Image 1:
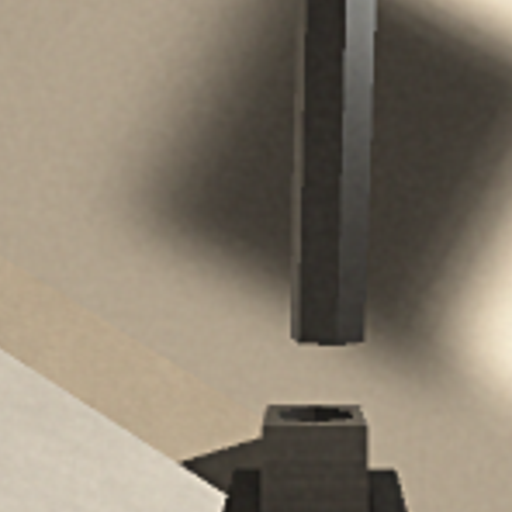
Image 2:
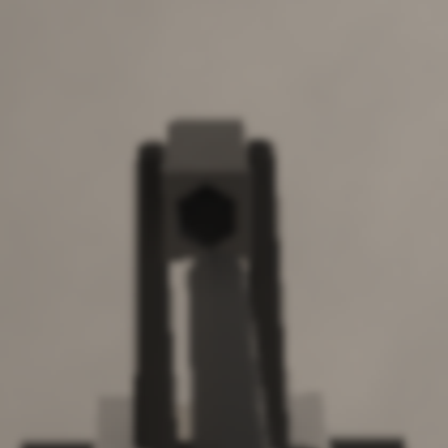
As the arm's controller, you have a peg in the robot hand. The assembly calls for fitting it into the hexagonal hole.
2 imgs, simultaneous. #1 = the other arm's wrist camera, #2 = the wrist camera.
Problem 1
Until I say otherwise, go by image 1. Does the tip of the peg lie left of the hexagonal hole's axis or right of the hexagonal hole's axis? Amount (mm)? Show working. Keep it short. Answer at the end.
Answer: Tip at (326, 339), hexagonal hole at (314, 414)
Gap along the axis ≈ 11.6 mm
Pushed straight in, it lands at (326, 423)
Its miss has a component of 11.9 px right
Scale that way ≈ 7.11 px/mm
Offset = 11.9 / 7.11 = 1.7 mm
Final answer: 1.7 mm right
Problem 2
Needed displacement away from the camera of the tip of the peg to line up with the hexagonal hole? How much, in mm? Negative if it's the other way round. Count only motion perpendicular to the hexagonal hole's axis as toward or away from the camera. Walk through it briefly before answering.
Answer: Image 1: tip at (326, 339), hexagonal hole at (314, 414)
Image 2: tip at (217, 276), hexagonal hole at (206, 217)
Let g be the gap along the axis, d the offset away from image 1's camera, and s the offset to the right in image 1
s ≈ 1.7 mm
In image 1 it looks 10.2 mm out along the axis: 0.98 g + 0.19 d = 10.2
In image 2 it looks 9.7 mm out along the axis: 0.32 g - 0.95 d - 0.01 s = 9.7
Solving: g = 11.6 mm, d = -6.3 mm
Final answer: +6.3
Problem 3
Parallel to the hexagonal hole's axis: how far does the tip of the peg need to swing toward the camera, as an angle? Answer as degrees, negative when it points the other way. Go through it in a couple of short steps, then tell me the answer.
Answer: If it were straight, the peg would be seen about 83° from end-on
It's seen about 80° from end-on
Its rear end leans 83 - 80 = 3° toward the camera, so its tip points away from the camera
Final answer: +3
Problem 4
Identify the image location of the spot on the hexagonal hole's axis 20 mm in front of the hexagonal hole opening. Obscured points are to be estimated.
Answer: (314, 275)
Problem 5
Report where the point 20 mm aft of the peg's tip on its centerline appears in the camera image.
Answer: (330, 192)
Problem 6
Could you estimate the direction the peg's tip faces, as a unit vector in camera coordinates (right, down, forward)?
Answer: [-0.02, 0.99, 0.14]
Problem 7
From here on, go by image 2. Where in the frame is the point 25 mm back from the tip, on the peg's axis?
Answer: (222, 346)
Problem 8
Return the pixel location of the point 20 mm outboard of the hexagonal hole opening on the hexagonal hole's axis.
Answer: (206, 258)
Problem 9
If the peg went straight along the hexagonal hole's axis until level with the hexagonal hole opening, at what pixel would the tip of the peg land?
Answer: (216, 251)
